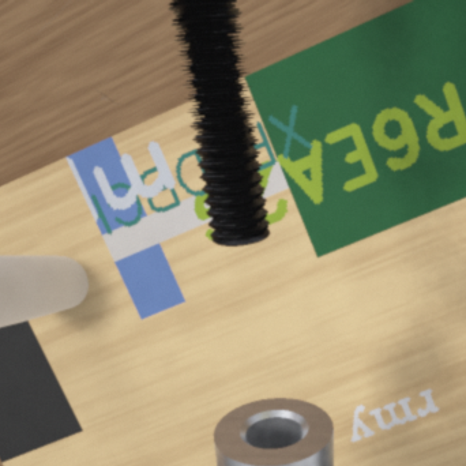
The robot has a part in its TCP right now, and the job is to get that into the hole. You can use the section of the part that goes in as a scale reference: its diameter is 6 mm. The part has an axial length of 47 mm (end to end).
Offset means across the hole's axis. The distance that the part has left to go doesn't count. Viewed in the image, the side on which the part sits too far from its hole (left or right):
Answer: Left
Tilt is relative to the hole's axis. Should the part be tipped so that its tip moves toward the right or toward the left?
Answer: Its tip should move toward the left.
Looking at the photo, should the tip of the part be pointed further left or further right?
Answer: It should be pointed further left.
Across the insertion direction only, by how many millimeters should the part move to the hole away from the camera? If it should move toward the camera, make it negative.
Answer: -1 mm
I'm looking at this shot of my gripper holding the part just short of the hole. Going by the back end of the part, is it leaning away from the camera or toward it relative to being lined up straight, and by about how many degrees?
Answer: Toward the camera, 4°
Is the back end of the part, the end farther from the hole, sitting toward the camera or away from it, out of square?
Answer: Toward the camera
